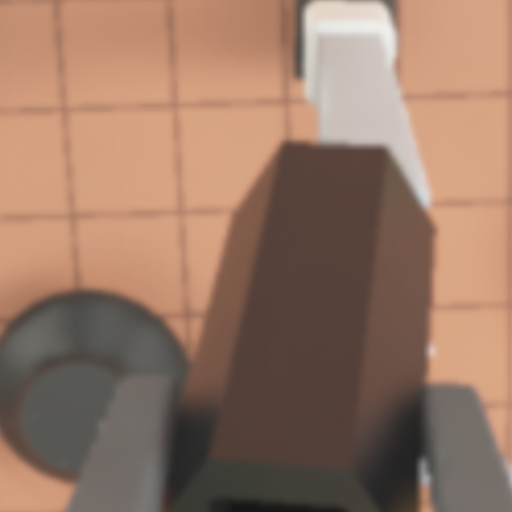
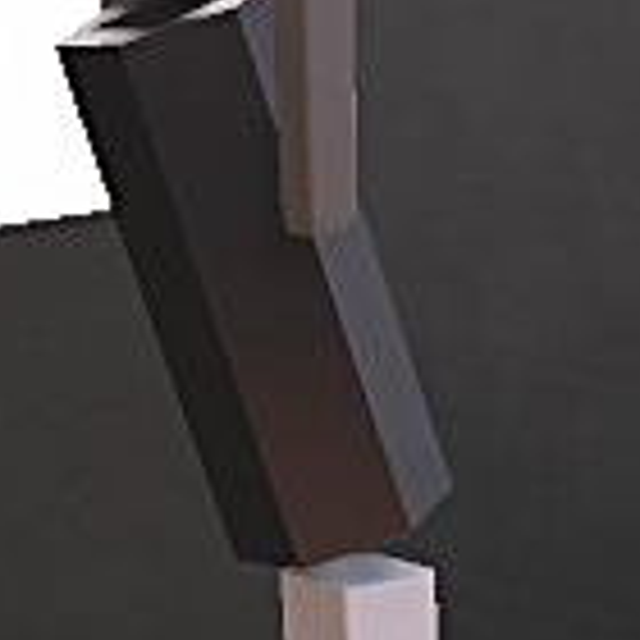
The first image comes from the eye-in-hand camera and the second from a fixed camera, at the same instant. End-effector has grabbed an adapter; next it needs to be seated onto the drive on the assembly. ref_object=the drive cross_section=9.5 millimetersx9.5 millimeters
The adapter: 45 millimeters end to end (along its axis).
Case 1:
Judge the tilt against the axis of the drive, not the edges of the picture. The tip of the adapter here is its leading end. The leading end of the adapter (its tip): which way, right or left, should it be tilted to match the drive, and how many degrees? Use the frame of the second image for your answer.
Left, 15°
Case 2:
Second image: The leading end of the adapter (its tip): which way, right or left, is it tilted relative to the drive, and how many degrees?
Right, 15°
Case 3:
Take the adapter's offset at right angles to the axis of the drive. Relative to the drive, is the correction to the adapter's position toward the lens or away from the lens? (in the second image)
Toward the lens
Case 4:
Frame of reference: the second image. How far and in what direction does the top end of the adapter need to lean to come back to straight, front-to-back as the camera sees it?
4° away from the camera
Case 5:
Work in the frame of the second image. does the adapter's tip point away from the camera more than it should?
yes
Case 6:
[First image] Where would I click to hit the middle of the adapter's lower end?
(333, 219)
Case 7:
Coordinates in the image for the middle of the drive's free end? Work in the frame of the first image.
(377, 233)
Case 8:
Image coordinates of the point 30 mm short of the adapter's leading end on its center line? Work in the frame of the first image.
(301, 419)
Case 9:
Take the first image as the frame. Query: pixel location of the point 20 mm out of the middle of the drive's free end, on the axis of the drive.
(388, 303)
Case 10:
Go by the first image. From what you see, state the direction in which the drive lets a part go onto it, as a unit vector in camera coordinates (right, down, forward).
[0.02, -0.29, 0.96]
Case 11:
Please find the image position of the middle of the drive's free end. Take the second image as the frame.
(357, 570)
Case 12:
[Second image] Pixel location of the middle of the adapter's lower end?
(345, 526)
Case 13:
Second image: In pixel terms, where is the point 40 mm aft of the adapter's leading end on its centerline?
(189, 71)
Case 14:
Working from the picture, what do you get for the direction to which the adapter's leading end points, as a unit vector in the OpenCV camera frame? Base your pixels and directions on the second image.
[0.26, 0.87, 0.42]
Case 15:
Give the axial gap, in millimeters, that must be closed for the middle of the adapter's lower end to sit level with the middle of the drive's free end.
2.7 mm
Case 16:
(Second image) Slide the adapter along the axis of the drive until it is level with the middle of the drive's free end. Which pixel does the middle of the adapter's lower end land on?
(347, 557)
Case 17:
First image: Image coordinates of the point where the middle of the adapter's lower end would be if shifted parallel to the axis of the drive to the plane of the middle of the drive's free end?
(333, 211)
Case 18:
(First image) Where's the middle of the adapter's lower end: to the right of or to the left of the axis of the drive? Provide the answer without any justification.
Left
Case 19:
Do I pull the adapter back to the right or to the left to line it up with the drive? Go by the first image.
right
